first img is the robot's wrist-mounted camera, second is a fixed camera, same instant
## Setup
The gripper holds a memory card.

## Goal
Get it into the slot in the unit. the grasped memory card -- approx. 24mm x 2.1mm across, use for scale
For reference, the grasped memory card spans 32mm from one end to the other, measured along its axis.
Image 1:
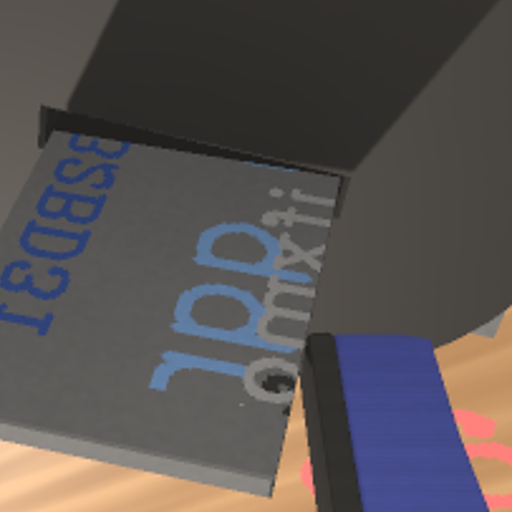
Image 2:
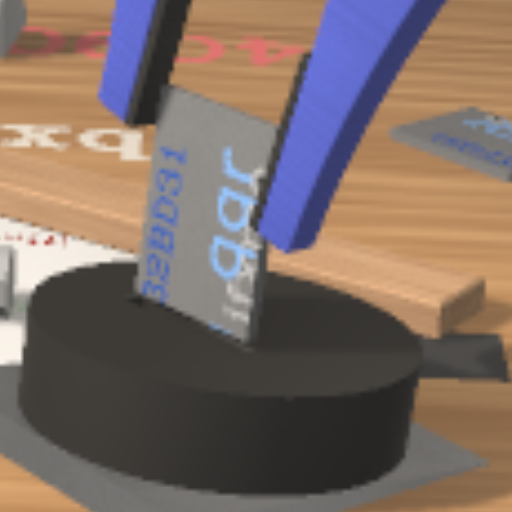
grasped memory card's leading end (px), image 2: [194, 315]
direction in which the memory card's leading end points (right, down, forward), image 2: [-0.12, 0.91, 0.39]
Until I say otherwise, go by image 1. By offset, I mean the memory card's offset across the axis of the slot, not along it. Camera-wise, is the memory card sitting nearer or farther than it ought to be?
nearer
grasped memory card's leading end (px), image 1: [193, 162]
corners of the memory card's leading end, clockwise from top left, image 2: [134, 291], [144, 289], [255, 340], [245, 342]
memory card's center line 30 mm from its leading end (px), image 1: [94, 427]
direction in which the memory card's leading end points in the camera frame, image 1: [0.26, -0.67, 0.70]
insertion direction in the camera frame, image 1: [0.26, -0.67, 0.70]
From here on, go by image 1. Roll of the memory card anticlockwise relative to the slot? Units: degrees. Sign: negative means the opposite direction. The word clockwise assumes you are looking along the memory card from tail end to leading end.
5
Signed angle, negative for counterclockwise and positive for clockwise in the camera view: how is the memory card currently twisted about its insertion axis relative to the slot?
-5°
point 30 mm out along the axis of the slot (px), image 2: [213, 126]
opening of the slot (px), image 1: [189, 161]
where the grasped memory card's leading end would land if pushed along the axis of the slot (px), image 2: [193, 323]
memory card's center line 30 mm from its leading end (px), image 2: [221, 119]
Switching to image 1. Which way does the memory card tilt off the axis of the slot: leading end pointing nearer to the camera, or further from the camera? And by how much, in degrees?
0°
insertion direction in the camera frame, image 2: [-0.12, 0.91, 0.39]
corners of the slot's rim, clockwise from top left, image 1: [45, 110], [344, 179], [334, 213], [43, 144]
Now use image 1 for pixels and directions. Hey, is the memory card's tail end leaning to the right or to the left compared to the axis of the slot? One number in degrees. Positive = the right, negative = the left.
0
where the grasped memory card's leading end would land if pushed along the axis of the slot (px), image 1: [196, 154]
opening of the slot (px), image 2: [186, 322]
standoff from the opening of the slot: 1 mm
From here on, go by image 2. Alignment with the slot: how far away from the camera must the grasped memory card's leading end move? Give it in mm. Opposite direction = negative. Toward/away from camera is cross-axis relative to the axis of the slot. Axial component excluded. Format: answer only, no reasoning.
0
